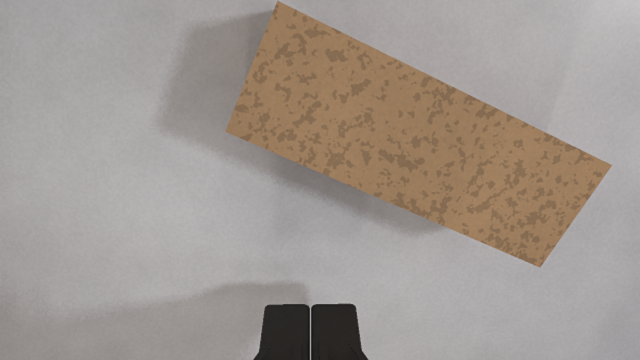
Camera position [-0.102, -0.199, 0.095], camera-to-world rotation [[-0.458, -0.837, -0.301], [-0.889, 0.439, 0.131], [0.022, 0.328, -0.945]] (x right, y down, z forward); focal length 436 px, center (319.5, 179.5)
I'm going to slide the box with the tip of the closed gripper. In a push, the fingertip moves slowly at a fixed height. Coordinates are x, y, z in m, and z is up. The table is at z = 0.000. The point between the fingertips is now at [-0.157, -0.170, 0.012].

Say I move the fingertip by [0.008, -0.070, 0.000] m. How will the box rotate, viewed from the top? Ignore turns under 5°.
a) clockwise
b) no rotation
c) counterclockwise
c
